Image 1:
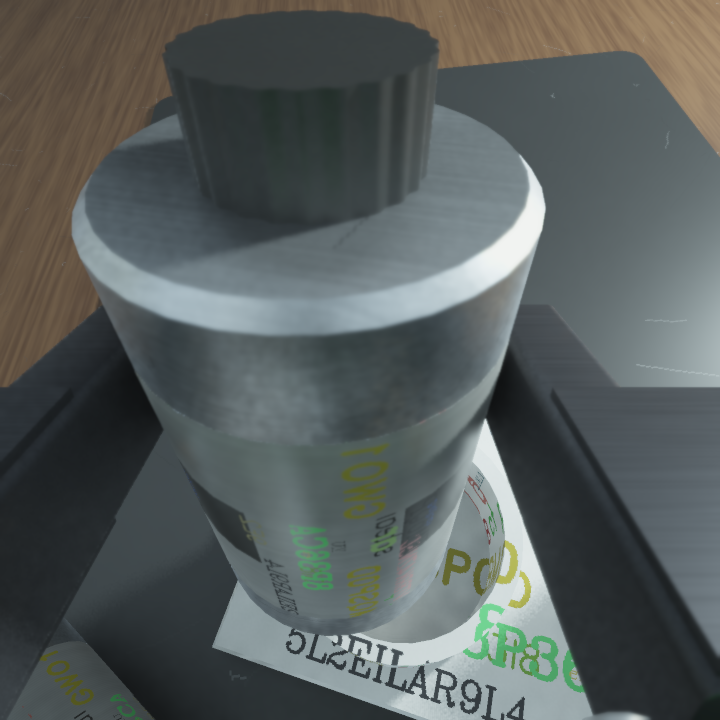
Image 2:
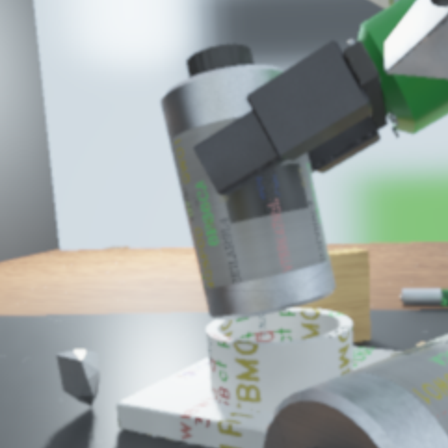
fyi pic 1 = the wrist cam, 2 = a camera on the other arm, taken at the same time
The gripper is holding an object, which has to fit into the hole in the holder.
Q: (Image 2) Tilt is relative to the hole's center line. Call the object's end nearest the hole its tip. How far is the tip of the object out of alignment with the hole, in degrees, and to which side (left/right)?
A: 10 degrees, right
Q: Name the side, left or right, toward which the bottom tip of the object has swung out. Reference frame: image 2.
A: right
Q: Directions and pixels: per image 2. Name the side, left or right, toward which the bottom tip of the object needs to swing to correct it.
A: left
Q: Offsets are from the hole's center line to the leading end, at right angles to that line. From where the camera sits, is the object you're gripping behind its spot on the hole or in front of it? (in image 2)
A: In front
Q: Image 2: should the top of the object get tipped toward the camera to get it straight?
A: yes
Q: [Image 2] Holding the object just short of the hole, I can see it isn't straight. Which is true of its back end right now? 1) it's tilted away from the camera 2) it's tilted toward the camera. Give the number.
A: 1
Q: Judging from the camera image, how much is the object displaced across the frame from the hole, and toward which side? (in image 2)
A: 2.1 mm toward the left
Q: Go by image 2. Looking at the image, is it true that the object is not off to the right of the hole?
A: Yes
